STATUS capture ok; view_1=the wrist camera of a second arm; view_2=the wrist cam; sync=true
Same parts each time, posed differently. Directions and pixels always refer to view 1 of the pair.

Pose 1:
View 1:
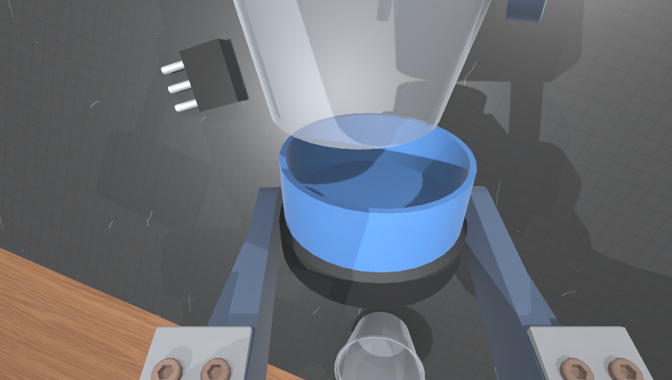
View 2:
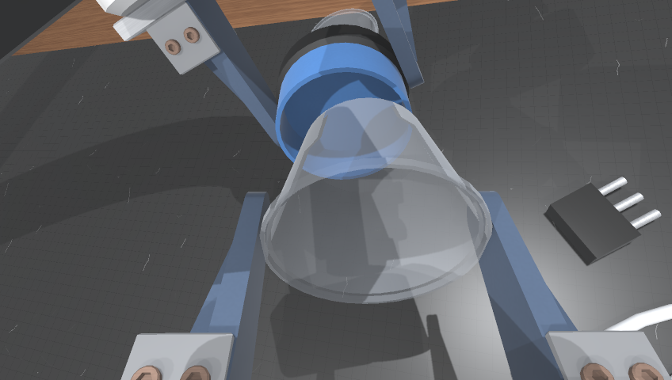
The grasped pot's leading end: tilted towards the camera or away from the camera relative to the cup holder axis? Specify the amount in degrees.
0.7 deg away
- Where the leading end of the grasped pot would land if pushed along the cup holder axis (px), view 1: (353, 146)
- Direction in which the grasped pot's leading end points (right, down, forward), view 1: [0.00, 0.81, 0.59]

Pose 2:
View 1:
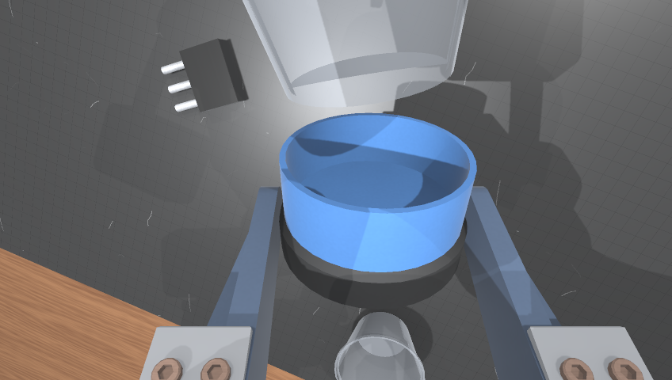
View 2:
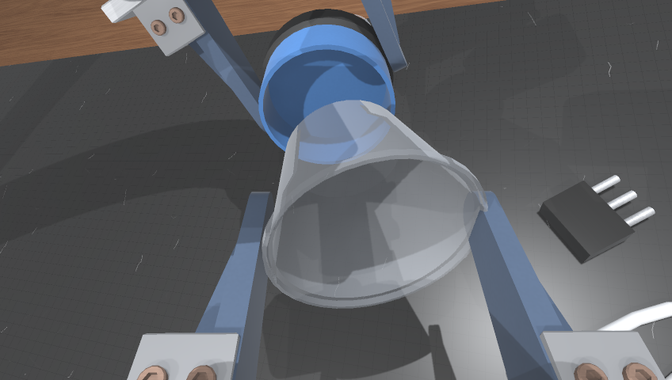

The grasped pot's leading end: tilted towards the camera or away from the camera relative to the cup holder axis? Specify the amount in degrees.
3.4 deg towards
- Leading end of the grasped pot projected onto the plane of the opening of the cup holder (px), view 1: (363, 137)
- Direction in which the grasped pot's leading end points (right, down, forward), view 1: [0.17, 0.85, 0.51]

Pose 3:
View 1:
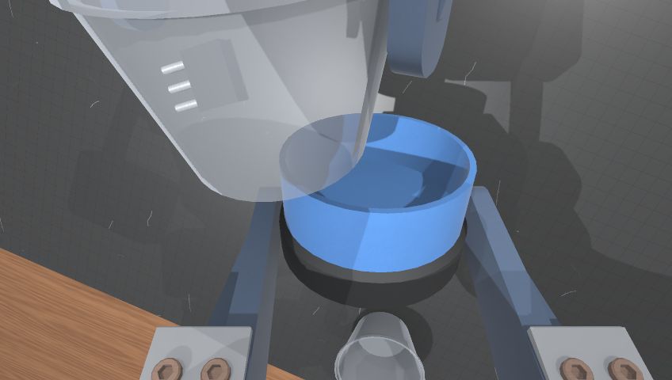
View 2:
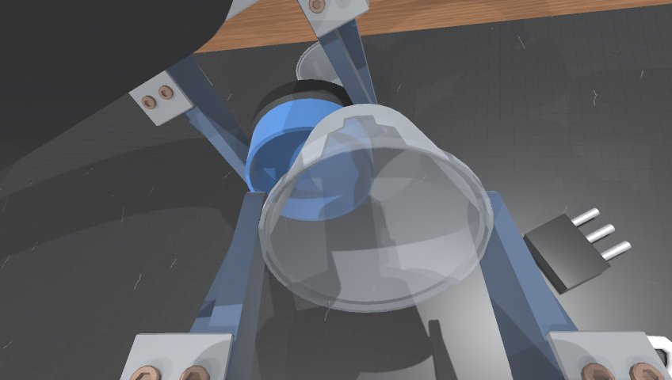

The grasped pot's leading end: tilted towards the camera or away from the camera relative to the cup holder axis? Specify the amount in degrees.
7.1 deg away
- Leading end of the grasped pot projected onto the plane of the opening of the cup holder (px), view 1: (281, 159)
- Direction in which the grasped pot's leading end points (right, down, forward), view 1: [0.07, 0.73, 0.68]
